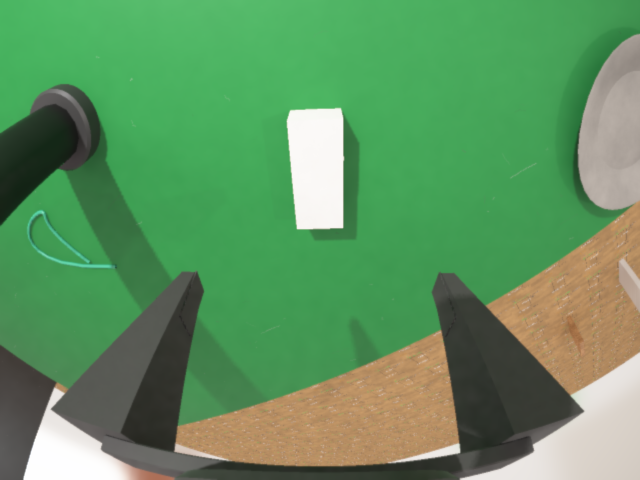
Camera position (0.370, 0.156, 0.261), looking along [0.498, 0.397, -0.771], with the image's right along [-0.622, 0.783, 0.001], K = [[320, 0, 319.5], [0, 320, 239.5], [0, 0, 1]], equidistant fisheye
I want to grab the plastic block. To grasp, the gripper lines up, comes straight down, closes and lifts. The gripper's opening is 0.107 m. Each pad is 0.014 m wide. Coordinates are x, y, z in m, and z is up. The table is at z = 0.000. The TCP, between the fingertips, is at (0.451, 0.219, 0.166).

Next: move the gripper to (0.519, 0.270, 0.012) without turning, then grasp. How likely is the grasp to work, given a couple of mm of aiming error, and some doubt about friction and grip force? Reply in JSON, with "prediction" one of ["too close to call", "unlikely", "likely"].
{"prediction": "too close to call"}
